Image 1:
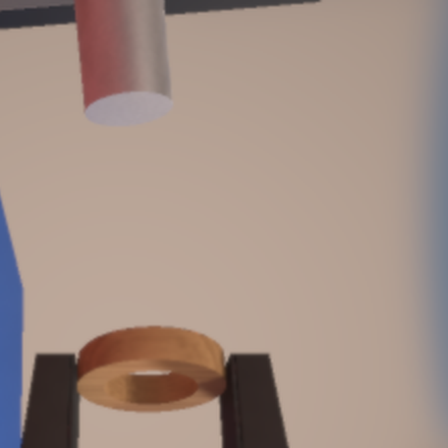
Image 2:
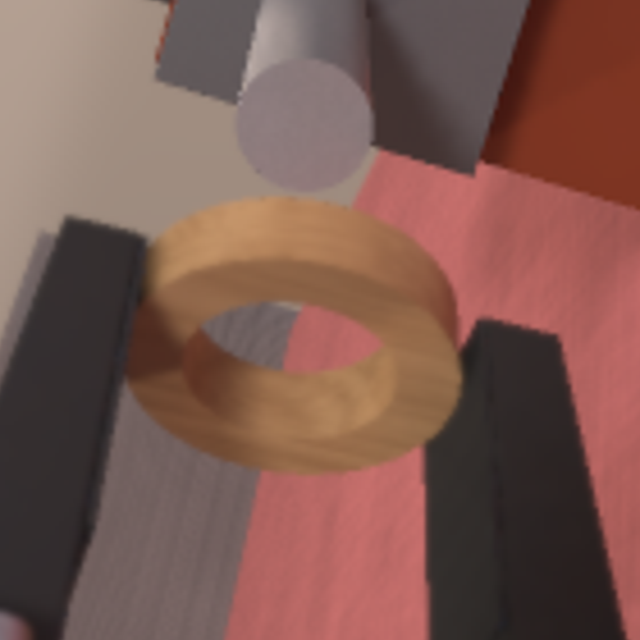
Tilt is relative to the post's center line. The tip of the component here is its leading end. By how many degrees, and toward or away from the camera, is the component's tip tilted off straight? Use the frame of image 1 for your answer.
25.4 degrees, away from the camera.
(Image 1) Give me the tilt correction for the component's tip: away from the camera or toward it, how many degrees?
Toward the camera, 25.4°
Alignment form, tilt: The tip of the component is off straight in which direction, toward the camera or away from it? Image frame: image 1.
The tip is off straight by 25.4° away from the camera.
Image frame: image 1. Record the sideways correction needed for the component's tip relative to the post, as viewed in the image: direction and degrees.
Left, 3.8°
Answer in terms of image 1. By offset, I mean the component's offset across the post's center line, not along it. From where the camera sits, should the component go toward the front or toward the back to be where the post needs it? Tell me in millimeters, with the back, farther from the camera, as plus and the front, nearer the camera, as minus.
-0.8 mm
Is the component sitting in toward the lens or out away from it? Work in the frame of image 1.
out
